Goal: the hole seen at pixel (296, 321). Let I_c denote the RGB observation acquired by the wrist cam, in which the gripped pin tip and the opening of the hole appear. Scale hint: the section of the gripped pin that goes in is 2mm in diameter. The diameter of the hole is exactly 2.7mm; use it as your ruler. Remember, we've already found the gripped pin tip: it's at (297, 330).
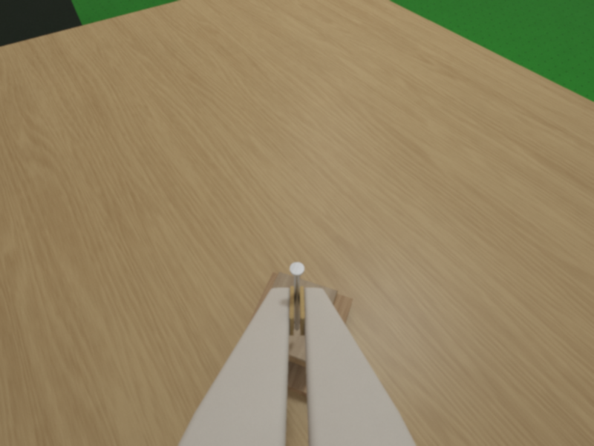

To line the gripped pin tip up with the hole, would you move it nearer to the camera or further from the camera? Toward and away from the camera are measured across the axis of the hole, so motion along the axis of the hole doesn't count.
Further
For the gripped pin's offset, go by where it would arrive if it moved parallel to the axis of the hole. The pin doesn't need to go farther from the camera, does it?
Yes, it does.
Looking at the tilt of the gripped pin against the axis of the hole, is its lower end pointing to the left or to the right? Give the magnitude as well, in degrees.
0 degrees
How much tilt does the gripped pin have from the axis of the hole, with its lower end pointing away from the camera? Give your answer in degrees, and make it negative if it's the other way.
0
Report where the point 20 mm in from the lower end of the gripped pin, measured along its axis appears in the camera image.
(297, 310)
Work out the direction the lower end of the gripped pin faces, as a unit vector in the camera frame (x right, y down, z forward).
[0.00, 0.61, 0.79]
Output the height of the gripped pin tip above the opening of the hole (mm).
6.4
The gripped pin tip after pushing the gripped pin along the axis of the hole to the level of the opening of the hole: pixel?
(297, 336)
